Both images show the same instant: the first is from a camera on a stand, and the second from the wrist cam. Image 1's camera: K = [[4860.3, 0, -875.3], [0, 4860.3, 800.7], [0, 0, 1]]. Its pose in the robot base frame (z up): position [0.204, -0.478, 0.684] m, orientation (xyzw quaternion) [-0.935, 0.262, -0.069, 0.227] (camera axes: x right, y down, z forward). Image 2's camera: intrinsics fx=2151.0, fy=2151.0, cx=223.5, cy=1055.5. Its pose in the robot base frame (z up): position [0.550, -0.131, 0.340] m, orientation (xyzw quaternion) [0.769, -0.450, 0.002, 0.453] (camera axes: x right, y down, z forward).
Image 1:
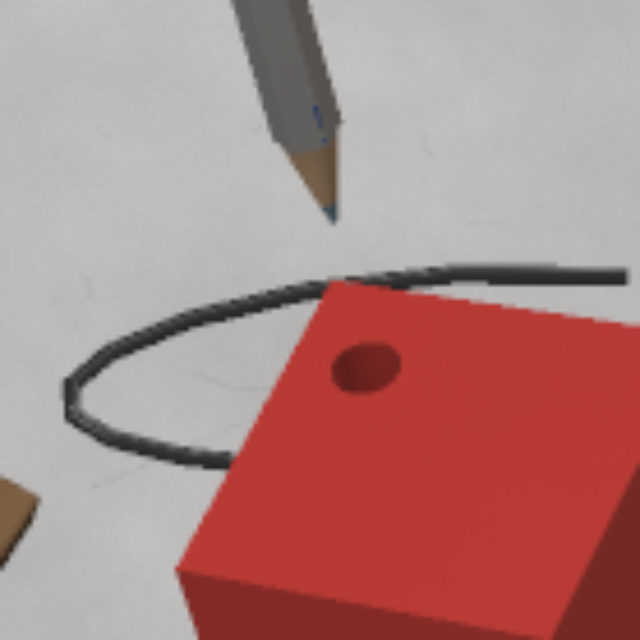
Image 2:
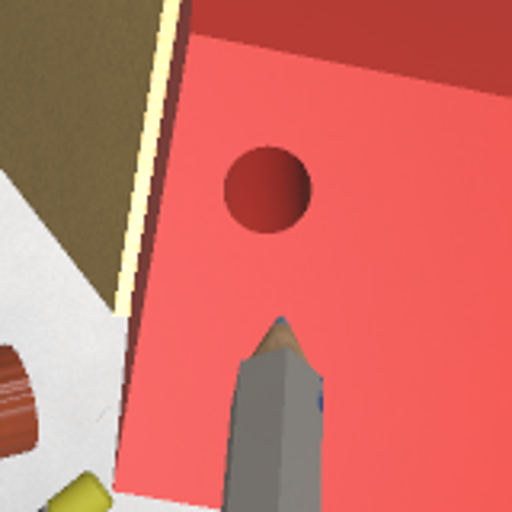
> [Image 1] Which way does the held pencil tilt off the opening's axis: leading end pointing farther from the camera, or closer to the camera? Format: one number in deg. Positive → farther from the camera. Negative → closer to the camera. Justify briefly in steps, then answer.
Leading end at (333, 222)
30 mm back along its center line: (282, 43)
If it were straight, that would be at (287, 51)
The difference has a component of 9.5 px farther from the camera
At about 5.54 px/mm, that's 9.5 / 5.54 = 1.7 mm
Its back end leans asin(1.7 / 30) = 3° that way, so its leading end points closer to the camera
So: -3
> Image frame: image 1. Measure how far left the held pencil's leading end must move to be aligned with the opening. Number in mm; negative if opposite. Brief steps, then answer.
Leading end at (333, 222), opening at (365, 368)
Gap along the axis ≈ 28.0 mm
Pushed straight in, it lands at (374, 370)
Its miss has a component of 7.7 px right
Scale that way ≈ 7.95 px/mm
Offset = 7.7 / 7.95 = 1.0 mm
So: 1.0
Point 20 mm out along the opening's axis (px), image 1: (336, 263)
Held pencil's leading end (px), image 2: (281, 320)
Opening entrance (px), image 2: (267, 190)
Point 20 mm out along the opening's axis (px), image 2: (267, 277)
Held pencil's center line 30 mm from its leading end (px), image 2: (272, 467)
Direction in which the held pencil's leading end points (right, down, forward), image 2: [0.04, -0.67, 0.74]
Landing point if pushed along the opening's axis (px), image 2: (279, 195)
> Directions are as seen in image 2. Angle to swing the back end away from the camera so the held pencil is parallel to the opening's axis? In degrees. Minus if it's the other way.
3
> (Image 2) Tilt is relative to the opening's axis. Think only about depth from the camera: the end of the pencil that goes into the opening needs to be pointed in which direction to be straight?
Toward the camera
